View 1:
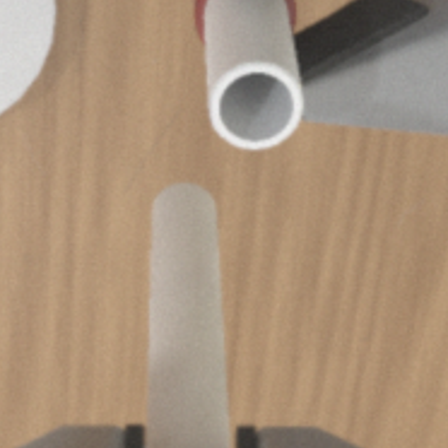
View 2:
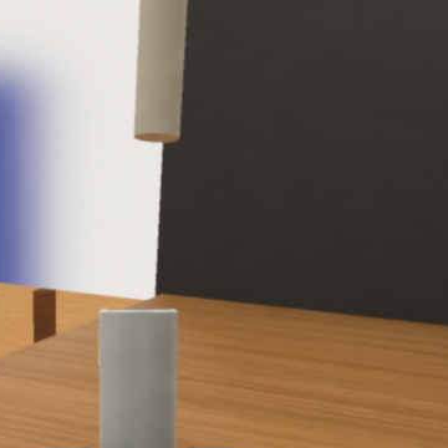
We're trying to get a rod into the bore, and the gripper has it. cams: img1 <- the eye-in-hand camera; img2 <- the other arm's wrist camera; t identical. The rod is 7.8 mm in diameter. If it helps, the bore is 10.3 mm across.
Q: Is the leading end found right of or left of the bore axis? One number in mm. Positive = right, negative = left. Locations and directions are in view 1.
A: -10
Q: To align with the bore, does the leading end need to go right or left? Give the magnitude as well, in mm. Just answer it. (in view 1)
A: Right, 10 mm
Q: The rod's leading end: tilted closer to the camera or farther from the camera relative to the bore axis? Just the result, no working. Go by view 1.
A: Farther
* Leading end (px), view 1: [184, 212]
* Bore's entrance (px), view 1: [256, 107]
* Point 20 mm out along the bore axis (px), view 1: [264, 176]
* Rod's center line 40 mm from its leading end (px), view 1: [187, 395]
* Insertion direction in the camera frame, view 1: [0.00, -0.59, 0.81]
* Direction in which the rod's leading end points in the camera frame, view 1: [0.00, -0.55, 0.84]
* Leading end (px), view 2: [156, 138]
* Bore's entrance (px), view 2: [138, 309]
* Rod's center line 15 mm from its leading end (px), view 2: [161, 41]
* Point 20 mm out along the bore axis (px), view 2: [138, 181]
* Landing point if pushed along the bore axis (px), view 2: [155, 309]
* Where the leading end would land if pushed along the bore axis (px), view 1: [182, 110]
